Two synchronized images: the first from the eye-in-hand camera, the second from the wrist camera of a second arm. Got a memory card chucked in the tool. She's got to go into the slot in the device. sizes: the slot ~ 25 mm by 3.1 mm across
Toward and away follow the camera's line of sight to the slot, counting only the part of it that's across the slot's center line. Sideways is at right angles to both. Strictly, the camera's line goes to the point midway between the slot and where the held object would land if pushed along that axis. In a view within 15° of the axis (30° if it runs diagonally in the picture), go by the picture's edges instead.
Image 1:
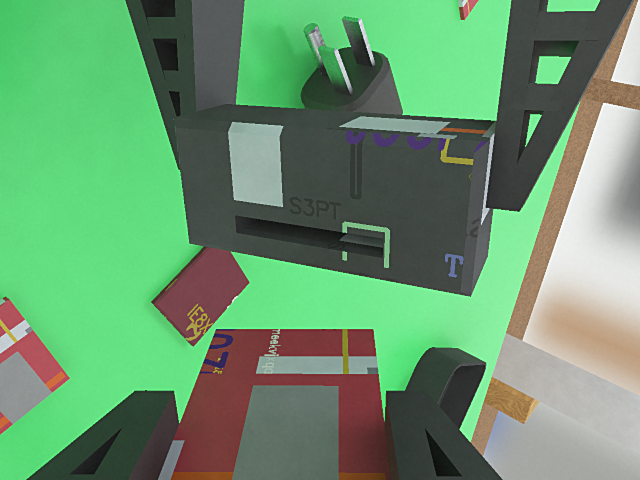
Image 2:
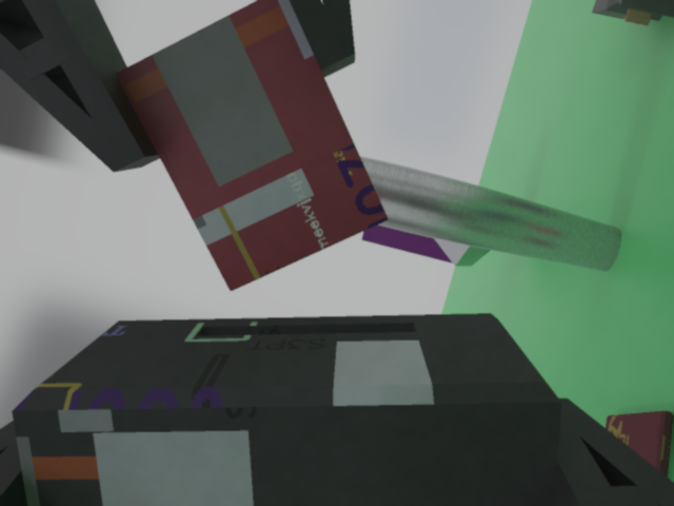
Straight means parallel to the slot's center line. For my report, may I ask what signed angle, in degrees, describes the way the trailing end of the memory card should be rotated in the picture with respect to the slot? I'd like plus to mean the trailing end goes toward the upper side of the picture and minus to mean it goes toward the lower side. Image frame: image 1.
+17°
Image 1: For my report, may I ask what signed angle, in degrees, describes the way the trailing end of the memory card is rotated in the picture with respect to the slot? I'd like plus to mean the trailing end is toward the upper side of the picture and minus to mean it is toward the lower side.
-17°
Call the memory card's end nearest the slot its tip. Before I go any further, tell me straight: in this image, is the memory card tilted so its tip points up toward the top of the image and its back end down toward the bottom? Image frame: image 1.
Yes
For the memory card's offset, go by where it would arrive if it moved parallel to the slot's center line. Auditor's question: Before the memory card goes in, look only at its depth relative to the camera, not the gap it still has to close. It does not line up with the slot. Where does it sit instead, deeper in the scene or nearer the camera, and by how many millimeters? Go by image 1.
Deeper in the scene, 10.0 mm
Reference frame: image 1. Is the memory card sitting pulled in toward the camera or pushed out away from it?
Pushed out away from the camera, 10.0 mm.
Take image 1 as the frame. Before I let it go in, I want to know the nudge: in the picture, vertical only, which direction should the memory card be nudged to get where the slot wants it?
Up
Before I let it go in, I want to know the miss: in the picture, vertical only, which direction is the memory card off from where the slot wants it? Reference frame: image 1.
Down
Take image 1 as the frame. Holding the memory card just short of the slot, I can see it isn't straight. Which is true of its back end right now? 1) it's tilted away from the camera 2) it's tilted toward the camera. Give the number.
2
